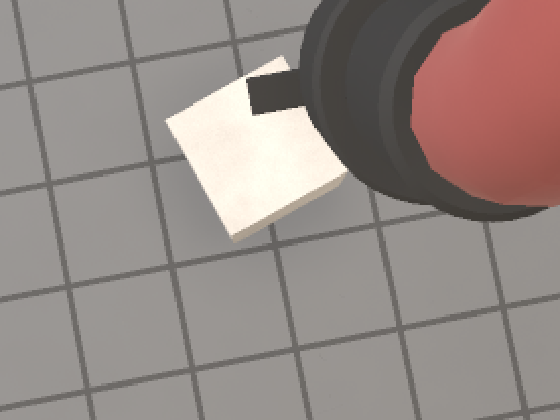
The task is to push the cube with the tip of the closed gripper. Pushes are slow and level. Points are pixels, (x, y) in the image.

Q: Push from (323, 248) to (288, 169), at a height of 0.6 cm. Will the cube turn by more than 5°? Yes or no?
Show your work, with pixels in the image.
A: In the image, it goes mostly up.
The center of mass is at (257, 154). Projected to the push's height, it's at (257, 161).
The push's line passes right of the center of mass.
Pushing up, right of the center of mass, turns it counterclockwise.
Answer: Yes
